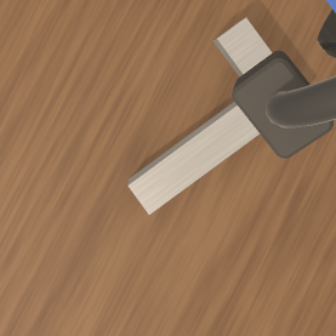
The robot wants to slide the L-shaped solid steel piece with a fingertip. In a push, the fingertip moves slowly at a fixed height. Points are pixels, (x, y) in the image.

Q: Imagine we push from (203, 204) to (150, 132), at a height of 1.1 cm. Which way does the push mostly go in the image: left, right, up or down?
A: up

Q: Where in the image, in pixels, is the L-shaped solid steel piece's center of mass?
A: (223, 118)

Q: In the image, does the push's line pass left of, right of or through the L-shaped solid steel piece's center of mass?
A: Left of it

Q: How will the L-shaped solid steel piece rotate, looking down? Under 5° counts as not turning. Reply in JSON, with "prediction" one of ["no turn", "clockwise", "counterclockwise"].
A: {"prediction": "clockwise"}
